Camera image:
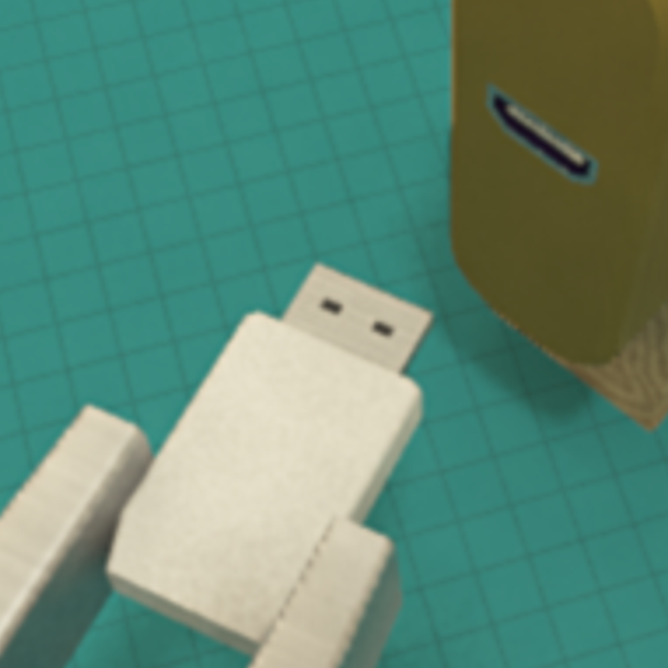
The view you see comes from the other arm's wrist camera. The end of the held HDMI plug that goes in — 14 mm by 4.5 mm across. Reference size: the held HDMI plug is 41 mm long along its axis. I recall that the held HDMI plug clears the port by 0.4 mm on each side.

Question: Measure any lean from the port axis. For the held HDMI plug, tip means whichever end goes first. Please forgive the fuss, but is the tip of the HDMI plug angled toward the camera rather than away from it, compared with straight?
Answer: No

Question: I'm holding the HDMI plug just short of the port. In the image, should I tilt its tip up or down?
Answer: Down

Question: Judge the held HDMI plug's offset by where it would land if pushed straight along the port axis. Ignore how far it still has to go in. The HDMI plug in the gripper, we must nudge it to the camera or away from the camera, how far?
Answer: Away from the camera, 4.6 mm.

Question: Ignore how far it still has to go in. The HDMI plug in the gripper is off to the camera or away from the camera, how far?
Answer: To the camera, 4.6 mm.

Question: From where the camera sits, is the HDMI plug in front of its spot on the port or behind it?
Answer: in front
